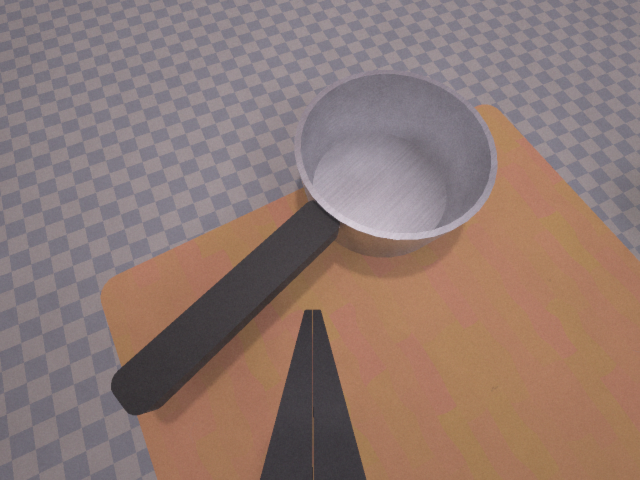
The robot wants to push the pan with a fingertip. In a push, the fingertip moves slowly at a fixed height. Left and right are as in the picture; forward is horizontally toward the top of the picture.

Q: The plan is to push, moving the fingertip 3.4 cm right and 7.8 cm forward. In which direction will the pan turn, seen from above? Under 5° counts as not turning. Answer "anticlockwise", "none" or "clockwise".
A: none
